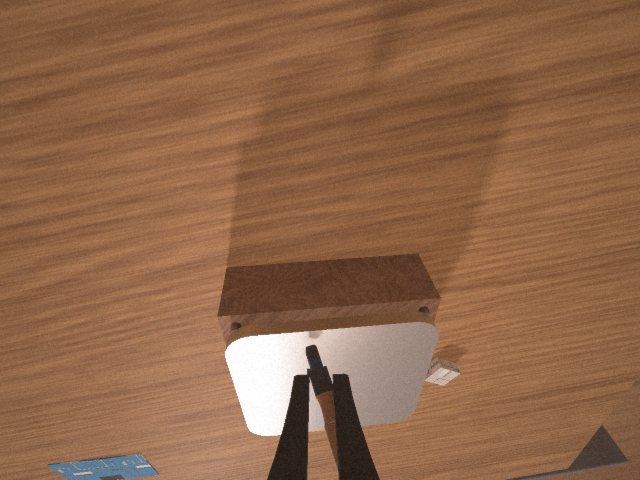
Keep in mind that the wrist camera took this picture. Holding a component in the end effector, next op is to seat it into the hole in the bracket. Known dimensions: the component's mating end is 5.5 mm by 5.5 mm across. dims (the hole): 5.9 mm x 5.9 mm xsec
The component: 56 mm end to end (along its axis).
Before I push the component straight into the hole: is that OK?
No. Tilt the component's back end 13° left and 13° to the near side, pivoting on its tip. Shift the component 25.5 mm to the far side. Then guide it straight in.
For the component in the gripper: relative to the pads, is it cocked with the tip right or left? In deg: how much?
Left, 17°
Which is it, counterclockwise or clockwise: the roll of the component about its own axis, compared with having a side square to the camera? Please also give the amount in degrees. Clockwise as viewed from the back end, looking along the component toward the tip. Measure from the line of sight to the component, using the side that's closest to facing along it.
Can't tell exactly from this view: somewhere between 34° clockwise and 7° counterclockwise. A closer look or another angle would help.
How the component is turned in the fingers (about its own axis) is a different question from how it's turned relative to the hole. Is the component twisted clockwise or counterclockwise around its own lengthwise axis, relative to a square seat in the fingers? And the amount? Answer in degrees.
Hard to tell from this view: somewhere between 30° clockwise and 11° counterclockwise. I'd look again from closer, or from another side.
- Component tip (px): (310, 347)
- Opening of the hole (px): (312, 371)
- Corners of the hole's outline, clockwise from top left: (306, 368), (317, 367), (318, 373), (307, 374)
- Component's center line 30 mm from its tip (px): (331, 412)
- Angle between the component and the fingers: 36°
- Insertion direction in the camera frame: [-0.09, -0.60, 0.79]
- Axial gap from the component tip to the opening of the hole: 2.8 mm
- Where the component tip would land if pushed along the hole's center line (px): (309, 342)
